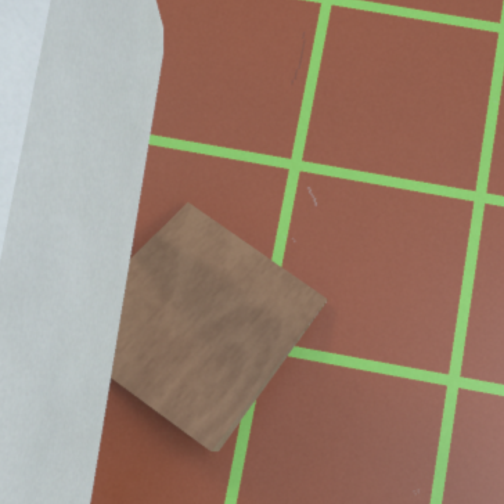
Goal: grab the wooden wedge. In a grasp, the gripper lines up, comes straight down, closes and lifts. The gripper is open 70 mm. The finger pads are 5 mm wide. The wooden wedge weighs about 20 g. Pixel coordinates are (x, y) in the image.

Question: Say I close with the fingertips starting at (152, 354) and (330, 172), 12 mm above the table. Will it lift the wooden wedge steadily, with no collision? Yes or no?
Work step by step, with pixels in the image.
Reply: Way in: a finger hits the wooden wedge at (140, 368).
Answer: No
